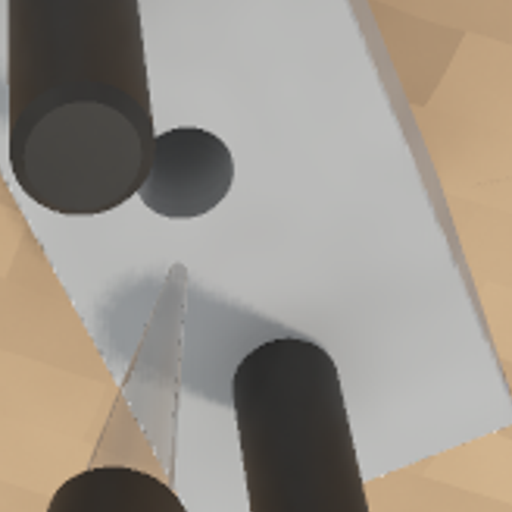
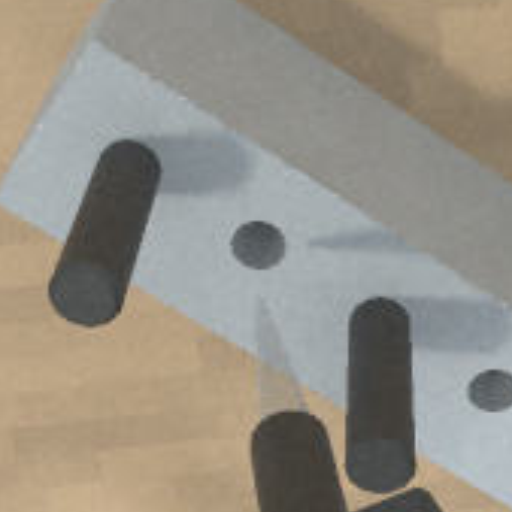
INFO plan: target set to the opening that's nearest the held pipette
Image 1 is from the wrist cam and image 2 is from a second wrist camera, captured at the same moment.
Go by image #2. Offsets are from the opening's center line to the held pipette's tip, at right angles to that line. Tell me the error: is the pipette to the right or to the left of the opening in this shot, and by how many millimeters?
To the right, 1.4 millimeters
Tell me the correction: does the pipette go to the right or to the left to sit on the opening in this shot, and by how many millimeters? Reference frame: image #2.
To the left, 1.4 millimeters
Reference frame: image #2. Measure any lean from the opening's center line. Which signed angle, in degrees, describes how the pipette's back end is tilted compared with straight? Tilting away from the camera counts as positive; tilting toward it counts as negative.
-5°
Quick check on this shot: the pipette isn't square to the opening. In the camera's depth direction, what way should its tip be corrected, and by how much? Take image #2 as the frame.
Toward the camera, 5°
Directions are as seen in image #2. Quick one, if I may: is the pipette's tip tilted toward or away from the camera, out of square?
Away
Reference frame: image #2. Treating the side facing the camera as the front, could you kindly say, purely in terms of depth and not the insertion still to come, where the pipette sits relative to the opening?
In front of it
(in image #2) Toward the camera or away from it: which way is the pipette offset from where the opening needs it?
Toward
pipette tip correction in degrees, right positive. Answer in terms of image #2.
9
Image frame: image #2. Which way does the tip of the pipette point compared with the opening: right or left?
Left
